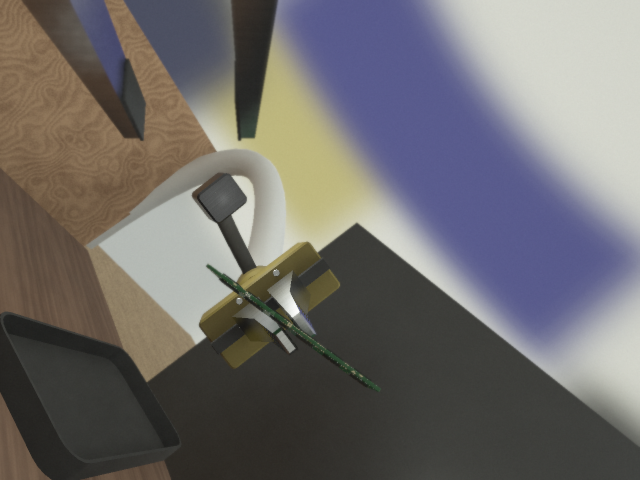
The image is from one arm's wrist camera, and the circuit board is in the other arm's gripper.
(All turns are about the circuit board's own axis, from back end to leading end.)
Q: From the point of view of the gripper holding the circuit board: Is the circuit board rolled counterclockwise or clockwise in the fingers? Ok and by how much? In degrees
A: clockwise, 17°
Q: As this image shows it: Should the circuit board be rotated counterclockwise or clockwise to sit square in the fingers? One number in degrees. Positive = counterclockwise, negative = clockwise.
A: -17
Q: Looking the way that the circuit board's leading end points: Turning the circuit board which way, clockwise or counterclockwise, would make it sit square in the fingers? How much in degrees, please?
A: counterclockwise, 17°
